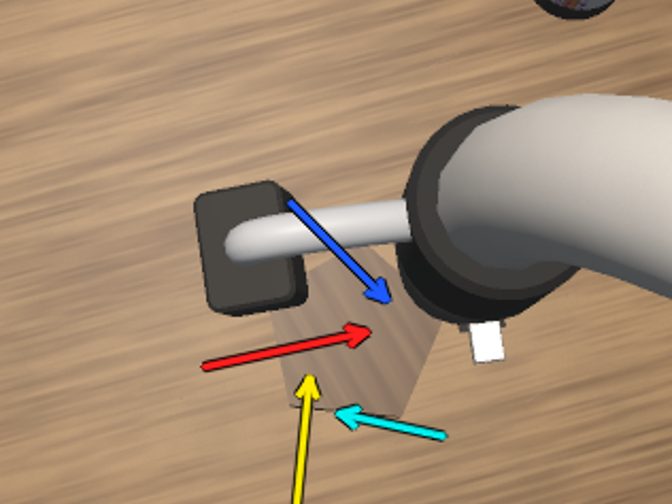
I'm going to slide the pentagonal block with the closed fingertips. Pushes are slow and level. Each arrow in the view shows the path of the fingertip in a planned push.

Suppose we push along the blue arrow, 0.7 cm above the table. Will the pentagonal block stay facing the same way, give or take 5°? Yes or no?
No
